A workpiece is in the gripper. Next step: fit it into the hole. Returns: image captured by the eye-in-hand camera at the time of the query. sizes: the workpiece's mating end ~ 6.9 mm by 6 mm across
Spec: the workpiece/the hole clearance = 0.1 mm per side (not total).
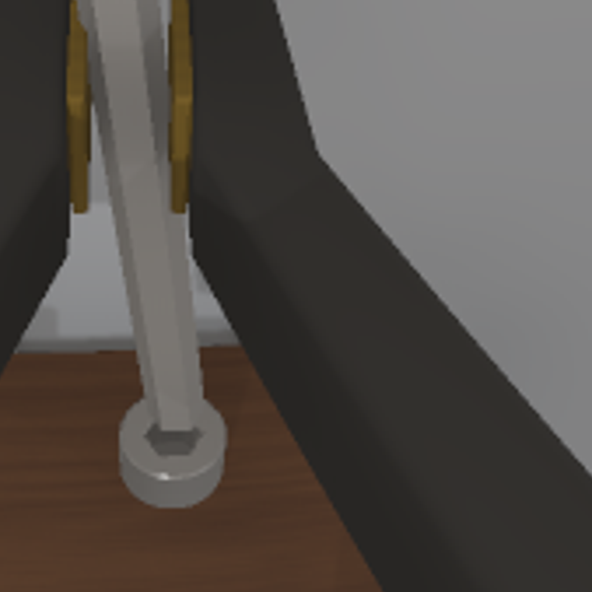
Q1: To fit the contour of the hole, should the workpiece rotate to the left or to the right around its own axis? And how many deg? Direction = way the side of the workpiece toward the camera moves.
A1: Right, 2.8 degrees

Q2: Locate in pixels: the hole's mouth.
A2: (173, 432)

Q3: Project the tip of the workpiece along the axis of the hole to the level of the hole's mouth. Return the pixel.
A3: (174, 447)

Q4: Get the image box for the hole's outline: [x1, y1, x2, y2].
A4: [146, 412, 199, 453]

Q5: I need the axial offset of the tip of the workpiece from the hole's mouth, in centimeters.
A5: 1.0 cm

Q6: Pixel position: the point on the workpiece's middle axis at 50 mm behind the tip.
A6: (138, 148)

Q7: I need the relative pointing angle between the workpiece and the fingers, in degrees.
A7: 90.1 degrees

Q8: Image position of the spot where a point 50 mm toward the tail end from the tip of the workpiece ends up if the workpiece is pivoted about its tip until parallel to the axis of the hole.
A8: (190, 146)

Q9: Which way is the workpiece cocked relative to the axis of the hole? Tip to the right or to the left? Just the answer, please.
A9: Right

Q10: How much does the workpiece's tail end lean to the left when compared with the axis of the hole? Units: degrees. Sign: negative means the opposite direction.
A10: +5.6

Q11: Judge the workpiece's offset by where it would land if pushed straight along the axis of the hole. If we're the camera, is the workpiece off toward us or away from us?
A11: toward us

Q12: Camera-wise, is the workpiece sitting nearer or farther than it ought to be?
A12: nearer

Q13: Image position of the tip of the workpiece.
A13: (176, 411)

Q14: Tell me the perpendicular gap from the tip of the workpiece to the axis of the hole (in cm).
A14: 0.2 cm
